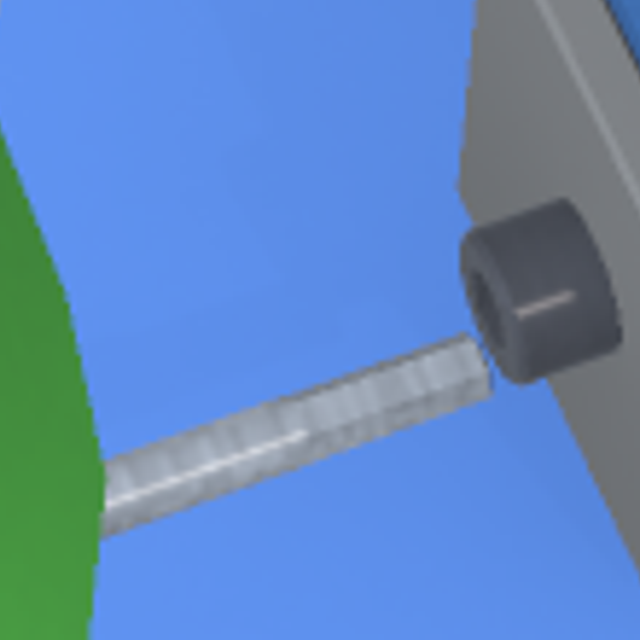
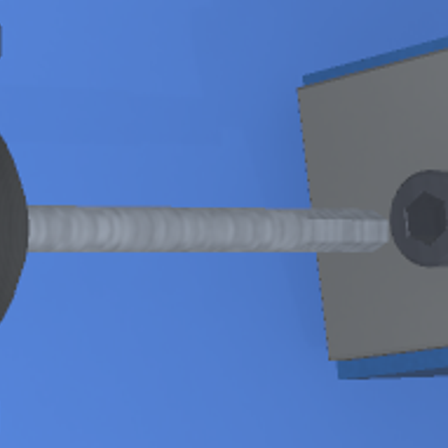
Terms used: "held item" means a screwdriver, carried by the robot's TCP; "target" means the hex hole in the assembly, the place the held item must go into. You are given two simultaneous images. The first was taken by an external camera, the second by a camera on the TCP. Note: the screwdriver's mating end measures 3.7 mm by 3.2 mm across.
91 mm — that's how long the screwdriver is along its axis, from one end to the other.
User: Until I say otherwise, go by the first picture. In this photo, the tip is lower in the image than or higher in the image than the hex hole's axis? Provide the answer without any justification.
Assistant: lower
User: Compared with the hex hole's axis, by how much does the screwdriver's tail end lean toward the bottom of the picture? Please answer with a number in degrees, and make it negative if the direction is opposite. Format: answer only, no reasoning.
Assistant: 0
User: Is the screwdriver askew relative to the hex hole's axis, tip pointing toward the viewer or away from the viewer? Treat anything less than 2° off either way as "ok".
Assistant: ok
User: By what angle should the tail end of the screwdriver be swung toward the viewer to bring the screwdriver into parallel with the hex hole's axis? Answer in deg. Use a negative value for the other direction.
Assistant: 0
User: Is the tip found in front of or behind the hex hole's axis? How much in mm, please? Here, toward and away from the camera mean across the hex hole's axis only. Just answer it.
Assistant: behind, 4.8 mm
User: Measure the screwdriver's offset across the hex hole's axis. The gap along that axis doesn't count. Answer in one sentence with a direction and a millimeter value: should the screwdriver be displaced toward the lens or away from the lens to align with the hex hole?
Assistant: It should be displaced 4.8 mm toward the lens.
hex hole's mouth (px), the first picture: [487, 310]
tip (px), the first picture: [481, 363]
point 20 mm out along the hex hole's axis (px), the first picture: [109, 444]
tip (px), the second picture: [374, 230]
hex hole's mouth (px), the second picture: [425, 218]
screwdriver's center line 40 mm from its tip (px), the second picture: [22, 228]
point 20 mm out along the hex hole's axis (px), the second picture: [257, 215]
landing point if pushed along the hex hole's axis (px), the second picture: [375, 230]
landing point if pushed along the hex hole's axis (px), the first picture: [484, 362]
